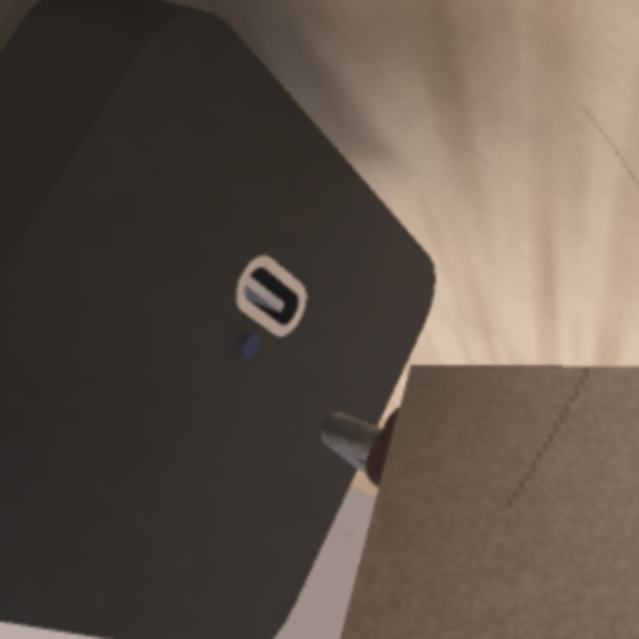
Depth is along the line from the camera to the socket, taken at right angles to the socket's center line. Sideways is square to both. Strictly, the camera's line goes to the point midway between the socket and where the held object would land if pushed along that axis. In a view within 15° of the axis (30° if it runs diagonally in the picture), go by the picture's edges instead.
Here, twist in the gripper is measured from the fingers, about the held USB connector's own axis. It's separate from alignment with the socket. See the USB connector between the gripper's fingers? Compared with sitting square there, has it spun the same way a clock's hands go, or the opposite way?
It has spun the opposite way to a clock's hands, by 19°.
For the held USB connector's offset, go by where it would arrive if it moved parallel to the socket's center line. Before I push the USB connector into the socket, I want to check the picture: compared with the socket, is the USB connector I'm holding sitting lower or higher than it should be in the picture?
lower
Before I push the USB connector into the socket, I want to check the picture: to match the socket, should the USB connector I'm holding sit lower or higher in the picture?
higher
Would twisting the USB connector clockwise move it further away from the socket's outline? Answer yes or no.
Yes
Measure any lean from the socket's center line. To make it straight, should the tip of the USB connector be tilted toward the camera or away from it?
The tip should be tilted 9° toward the camera.
